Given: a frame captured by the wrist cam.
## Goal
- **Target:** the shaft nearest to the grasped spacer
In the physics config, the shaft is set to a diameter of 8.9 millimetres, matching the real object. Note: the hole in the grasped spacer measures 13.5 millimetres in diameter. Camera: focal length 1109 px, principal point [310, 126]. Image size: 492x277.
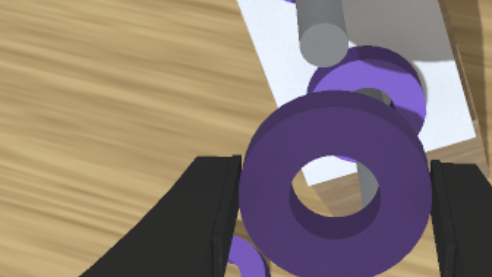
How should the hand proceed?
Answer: Tilt the grasped spacer's tail end 3.4° to the right and 9.7° further from the camera, pivoting on its leading end. Shift the grasped spacer 3.9 mm nearer to the camera. Then push it straight on.
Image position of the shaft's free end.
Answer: [324, 45]
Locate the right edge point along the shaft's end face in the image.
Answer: [348, 42]
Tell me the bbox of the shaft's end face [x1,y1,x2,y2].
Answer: [299, 23, 348, 67]
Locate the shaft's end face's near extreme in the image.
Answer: [321, 23]
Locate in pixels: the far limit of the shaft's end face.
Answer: [326, 67]
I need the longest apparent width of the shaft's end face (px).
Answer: 49
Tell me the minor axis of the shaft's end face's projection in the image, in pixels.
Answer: 44
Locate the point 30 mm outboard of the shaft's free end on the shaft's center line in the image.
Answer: [335, 130]
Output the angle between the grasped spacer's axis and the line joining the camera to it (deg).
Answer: 23.8
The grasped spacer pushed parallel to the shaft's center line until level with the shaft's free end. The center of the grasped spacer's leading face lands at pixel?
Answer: [321, 65]
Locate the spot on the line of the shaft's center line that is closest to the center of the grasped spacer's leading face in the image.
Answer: [338, 155]
